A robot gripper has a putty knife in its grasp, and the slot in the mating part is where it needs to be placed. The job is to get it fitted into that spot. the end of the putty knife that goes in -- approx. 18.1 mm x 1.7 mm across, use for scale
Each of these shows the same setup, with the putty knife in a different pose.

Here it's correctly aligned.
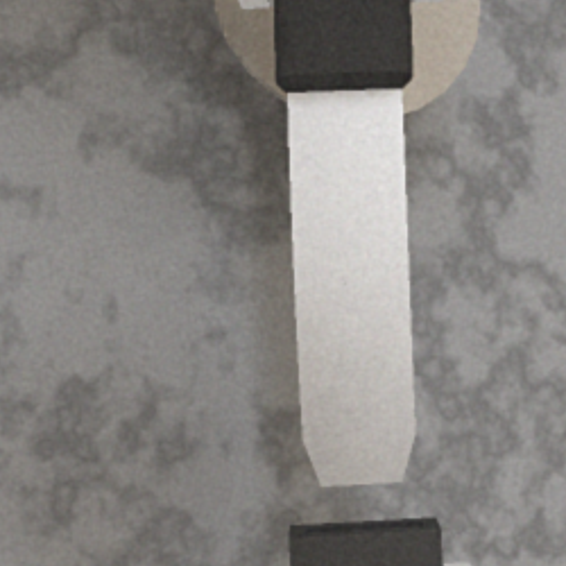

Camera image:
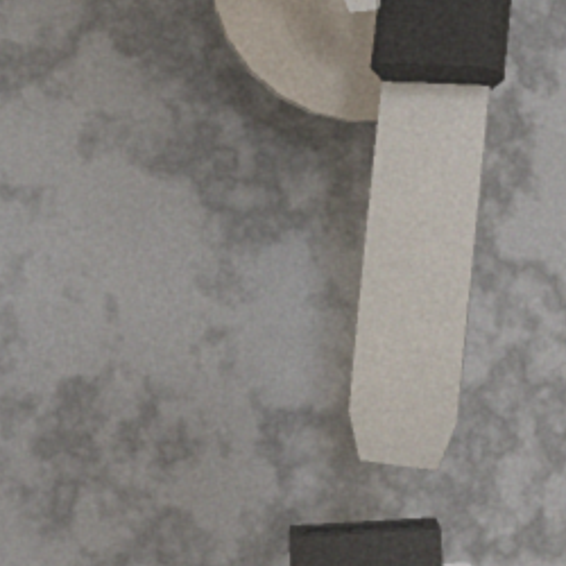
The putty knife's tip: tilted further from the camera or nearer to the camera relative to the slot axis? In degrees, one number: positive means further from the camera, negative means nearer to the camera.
-2
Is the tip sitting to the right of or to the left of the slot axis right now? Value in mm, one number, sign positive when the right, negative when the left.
6.2
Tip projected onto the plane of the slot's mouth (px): [401, 521]

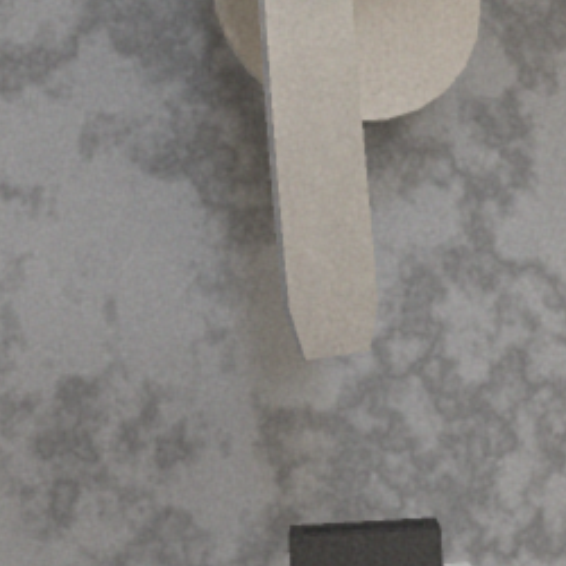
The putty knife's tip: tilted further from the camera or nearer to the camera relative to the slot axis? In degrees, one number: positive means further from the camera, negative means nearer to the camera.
-1
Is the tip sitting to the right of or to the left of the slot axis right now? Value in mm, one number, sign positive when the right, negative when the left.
-2.9
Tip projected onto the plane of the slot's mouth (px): [346, 528]

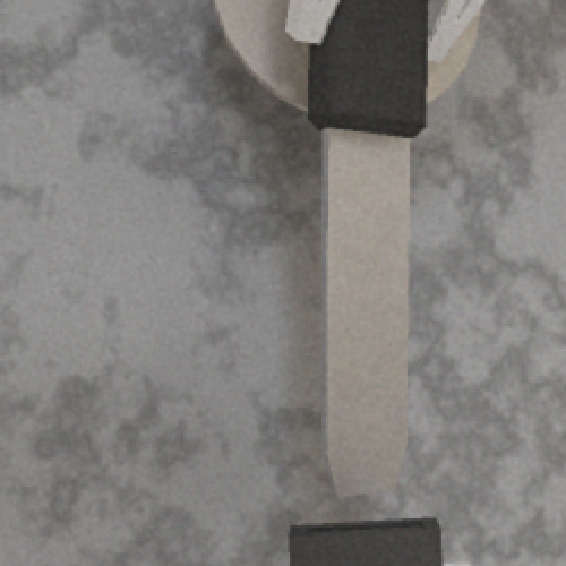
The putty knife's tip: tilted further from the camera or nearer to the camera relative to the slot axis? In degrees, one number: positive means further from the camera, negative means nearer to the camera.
0
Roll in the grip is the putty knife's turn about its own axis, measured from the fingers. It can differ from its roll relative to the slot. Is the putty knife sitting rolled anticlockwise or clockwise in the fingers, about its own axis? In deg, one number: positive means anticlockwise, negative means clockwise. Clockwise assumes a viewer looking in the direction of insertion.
0
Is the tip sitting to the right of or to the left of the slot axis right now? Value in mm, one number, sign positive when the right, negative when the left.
0.6
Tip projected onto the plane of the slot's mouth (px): [366, 506]

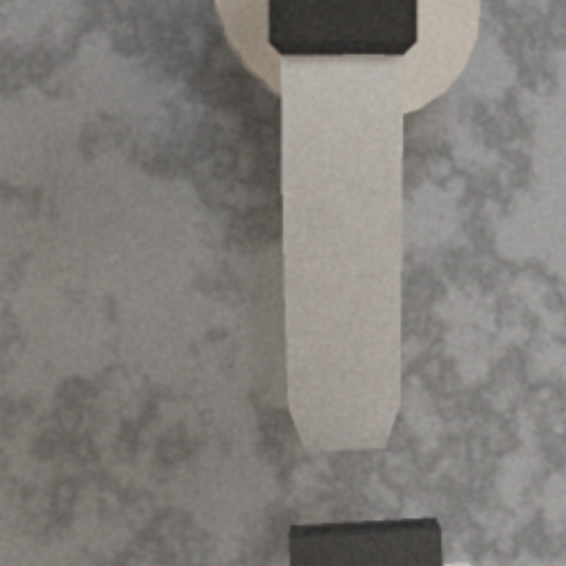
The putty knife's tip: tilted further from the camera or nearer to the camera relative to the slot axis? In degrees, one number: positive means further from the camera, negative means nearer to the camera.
14
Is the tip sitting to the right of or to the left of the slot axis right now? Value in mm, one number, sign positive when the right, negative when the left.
-2.4
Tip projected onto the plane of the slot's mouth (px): [349, 522]

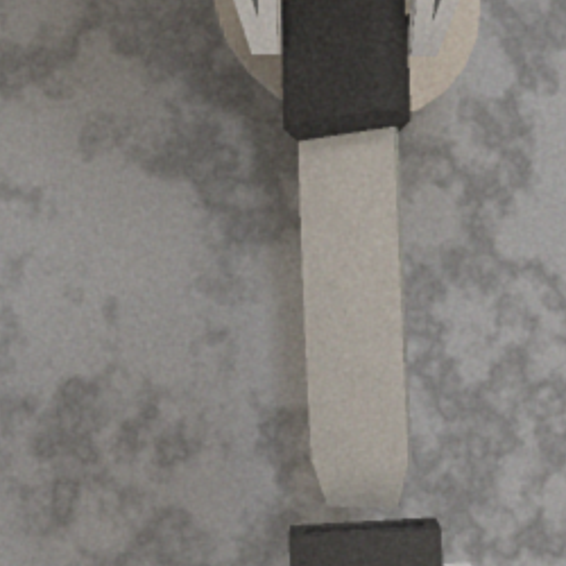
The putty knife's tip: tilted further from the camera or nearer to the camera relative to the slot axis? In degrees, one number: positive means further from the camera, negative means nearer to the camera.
-4
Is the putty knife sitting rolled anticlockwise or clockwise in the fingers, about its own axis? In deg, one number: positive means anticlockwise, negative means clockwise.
-28
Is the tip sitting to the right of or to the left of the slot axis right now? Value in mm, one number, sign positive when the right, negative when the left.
0.1
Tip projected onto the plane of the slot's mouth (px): [364, 518]

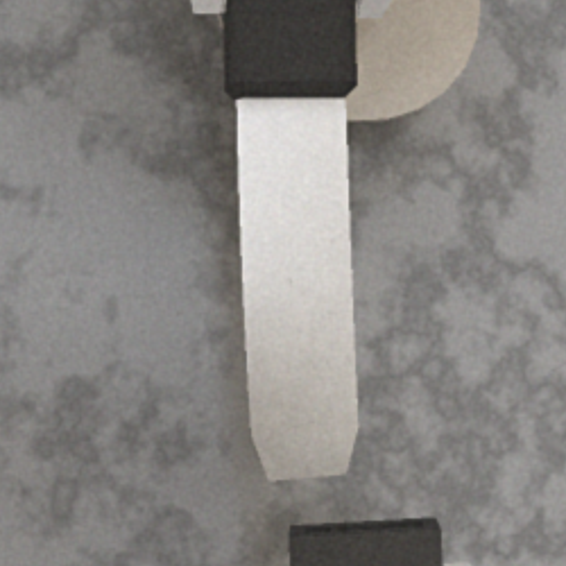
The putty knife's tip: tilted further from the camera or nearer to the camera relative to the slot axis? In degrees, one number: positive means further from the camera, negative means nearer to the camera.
0
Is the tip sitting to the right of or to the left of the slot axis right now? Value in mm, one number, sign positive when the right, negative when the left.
-8.9
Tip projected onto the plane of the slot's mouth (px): [310, 521]
